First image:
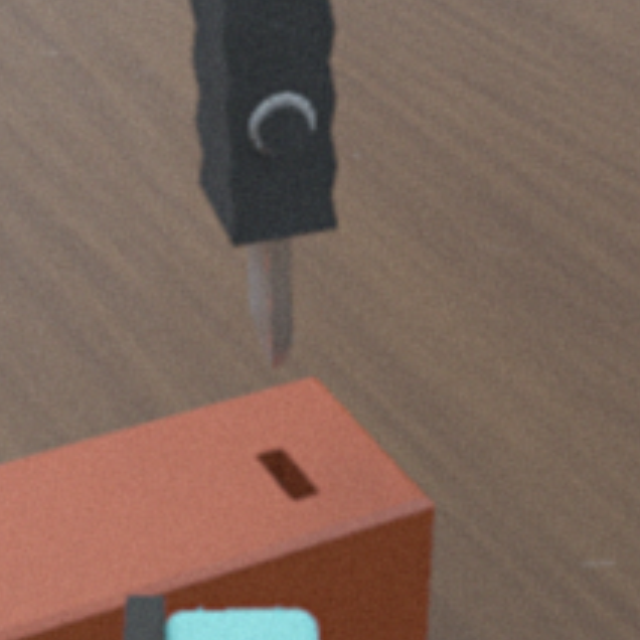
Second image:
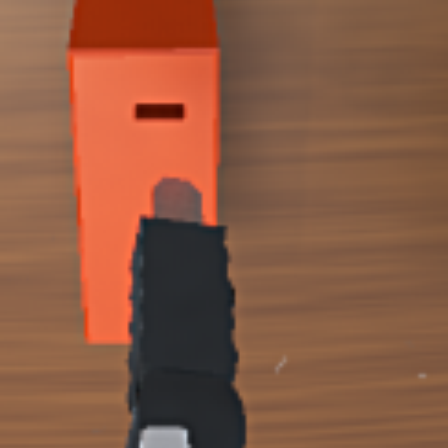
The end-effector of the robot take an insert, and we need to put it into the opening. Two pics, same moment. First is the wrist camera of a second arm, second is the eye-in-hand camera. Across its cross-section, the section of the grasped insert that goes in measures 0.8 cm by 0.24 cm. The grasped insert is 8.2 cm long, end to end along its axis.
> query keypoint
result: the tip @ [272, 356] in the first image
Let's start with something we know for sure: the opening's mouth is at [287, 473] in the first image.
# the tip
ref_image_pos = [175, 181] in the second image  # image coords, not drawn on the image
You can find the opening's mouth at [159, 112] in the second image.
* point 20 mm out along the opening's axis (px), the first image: [288, 314]
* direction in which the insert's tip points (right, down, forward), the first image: [0.07, 0.88, 0.47]
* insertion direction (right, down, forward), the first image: [0.03, 0.89, 0.46]
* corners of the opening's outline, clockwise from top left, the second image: [133, 103], [185, 103], [185, 120], [133, 121]
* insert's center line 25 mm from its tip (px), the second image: [178, 280]
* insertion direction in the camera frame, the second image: [0.00, -0.47, 0.88]
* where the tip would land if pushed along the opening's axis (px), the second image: [173, 127]
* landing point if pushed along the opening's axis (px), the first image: [271, 494]

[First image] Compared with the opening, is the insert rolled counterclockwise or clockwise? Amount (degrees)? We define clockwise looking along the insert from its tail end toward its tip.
11° clockwise

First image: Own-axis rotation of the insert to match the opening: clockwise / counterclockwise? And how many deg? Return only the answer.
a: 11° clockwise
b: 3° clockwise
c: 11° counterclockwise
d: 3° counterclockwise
c

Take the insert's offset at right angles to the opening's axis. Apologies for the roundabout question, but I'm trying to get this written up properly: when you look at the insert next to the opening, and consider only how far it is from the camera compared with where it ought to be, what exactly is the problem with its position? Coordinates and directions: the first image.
It's too close to the camera

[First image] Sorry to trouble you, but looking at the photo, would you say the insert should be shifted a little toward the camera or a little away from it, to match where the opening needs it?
away

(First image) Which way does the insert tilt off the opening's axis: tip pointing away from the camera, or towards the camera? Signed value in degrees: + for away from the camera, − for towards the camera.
+1

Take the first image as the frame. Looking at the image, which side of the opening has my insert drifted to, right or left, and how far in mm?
Left, 1.6 mm

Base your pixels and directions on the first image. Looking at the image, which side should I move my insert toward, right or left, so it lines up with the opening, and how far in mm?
Right, 1.6 mm
